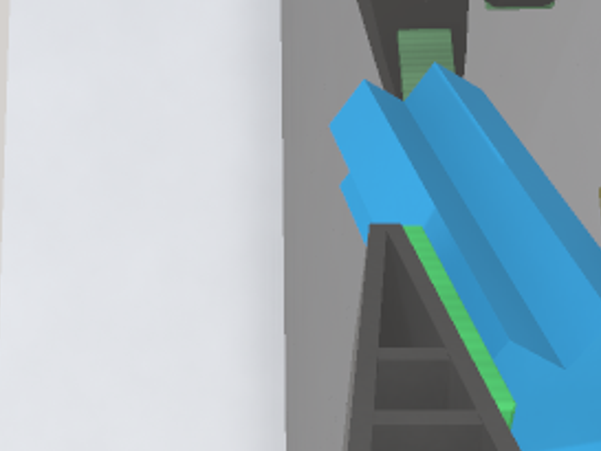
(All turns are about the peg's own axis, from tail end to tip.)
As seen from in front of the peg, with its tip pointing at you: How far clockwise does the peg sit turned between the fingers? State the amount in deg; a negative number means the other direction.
-30

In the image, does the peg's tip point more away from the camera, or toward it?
Away
